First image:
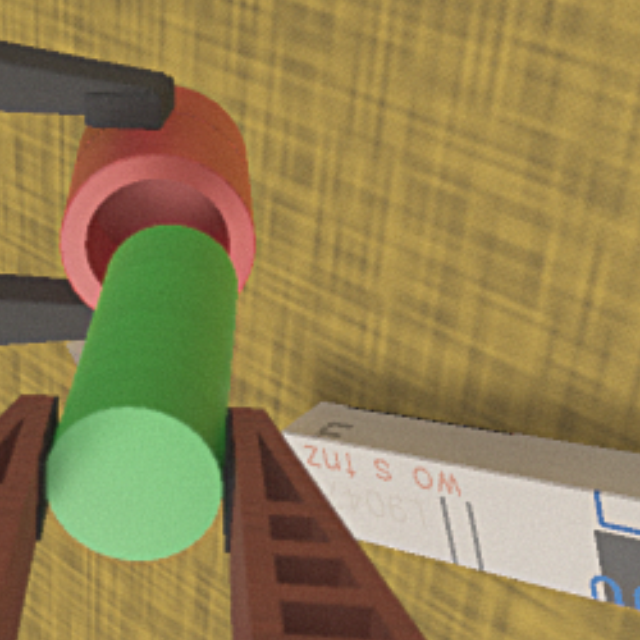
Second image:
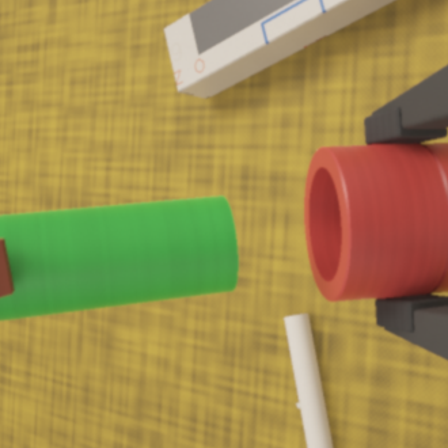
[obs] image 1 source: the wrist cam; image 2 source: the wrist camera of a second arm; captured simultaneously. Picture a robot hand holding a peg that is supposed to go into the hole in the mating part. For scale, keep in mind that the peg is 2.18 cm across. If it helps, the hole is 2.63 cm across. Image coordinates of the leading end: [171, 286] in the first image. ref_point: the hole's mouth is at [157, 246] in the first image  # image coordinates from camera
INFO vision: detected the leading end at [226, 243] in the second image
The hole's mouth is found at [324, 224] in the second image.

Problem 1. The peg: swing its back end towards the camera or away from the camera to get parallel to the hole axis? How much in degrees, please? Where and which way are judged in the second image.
4° away
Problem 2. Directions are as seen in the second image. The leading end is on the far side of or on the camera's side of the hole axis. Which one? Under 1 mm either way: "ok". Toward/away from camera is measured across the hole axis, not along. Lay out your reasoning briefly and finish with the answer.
The second image: leading end at [226, 243], hole at [324, 224]
The first image: leading end at [171, 286], hole at [157, 246]
Let g be the gap along the axis, d the offset away from the second image's camera, and s the offset downward in the second image
s ≈ 3.0 mm
In the second image it looks 22.2 mm out along the axis: 0.96 g + 0.28 d = 22.2
In the first image it looks 2.7 mm across the axis (right is positive): 1.0 d - 0.09 s = 2.7
Solving: g = 22.3 mm, d = 3.0 mm
Final answer: far side
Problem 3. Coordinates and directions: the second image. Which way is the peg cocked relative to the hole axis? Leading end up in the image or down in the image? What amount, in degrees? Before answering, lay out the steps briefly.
Leading end at [226, 243]
30 mm back along its center line: [89, 258]
If it were straight, that would be at [89, 252]
The difference has a component of 6.1 px down in the image
At about 4.65 px/mm, that's 6.1 / 4.65 = 1.3 mm
Its back end leans asin(1.3 / 30) = 2° that way, so its leading end points up in the image
Final answer: 2° up
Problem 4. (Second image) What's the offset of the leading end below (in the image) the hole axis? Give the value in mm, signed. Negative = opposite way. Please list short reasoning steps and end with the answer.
Leading end at [226, 243], hole at [324, 224]
Gap along the axis ≈ 22.3 mm
Pushed straight in, it lands at [321, 237]
Its miss has a component of 13.0 px down in the image
Scale that way ≈ 4.33 px/mm
Offset = 13.0 / 4.33 = 3.0 mm
Final answer: 3.0
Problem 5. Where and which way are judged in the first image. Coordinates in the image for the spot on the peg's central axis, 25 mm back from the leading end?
[158, 356]
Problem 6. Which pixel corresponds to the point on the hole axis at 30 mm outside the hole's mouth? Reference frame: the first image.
[153, 325]
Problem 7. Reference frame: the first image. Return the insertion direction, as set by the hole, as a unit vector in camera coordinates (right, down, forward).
[0.02, -0.38, 0.93]
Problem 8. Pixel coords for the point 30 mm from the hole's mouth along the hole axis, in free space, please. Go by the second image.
[192, 232]
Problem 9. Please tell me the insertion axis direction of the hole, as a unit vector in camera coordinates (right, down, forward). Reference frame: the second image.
[0.97, -0.05, 0.23]
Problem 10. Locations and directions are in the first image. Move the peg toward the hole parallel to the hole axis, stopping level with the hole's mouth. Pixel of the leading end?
[173, 230]
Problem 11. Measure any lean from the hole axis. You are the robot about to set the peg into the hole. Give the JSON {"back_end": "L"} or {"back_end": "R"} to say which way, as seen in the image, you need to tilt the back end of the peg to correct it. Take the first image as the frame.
{"back_end": "R"}
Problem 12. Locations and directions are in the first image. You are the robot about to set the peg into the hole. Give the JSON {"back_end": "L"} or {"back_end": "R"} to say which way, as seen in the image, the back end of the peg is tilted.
{"back_end": "L"}
